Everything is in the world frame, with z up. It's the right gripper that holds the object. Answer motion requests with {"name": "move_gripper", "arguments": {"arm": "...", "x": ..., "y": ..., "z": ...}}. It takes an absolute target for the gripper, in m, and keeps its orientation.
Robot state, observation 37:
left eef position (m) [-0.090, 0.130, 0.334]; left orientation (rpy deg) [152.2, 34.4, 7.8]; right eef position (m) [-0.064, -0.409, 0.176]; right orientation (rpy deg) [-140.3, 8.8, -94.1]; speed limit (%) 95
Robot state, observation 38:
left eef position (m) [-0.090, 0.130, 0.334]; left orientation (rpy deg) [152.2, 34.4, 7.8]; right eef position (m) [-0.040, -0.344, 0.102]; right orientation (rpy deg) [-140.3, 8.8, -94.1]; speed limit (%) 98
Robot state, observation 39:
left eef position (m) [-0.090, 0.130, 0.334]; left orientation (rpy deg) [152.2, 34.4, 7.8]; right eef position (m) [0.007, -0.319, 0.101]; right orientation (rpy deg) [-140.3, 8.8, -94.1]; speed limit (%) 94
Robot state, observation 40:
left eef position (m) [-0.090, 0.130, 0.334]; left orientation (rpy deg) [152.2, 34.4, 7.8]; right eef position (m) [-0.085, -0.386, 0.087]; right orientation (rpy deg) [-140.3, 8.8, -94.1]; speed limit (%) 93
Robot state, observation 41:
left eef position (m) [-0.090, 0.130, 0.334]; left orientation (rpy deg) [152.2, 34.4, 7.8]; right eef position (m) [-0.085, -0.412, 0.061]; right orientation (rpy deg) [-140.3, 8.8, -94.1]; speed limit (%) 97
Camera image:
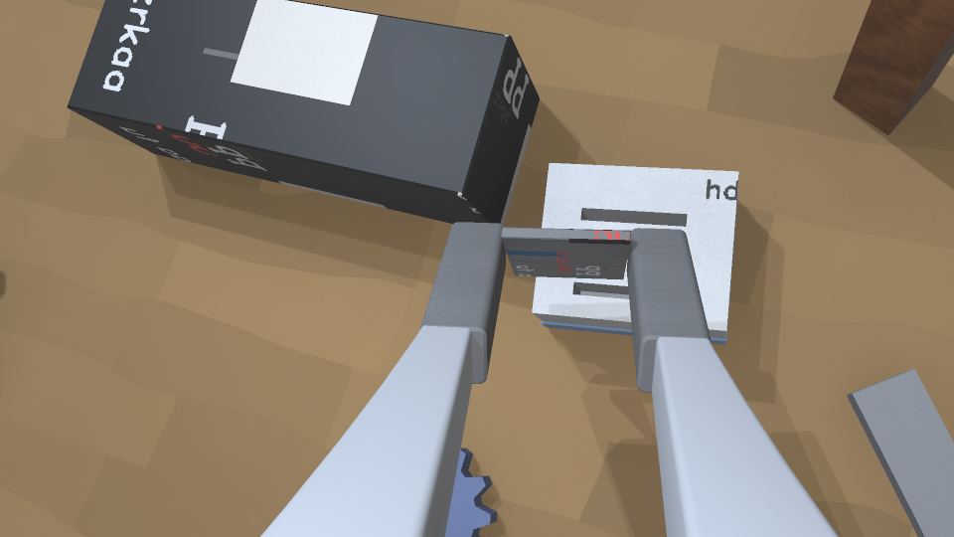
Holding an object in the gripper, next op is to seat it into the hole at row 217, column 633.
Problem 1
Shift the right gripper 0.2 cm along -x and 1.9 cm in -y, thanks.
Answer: {"name": "move_gripper", "arguments": {"arm": "right", "x": -0.087, "y": -0.431, "z": 0.061}}
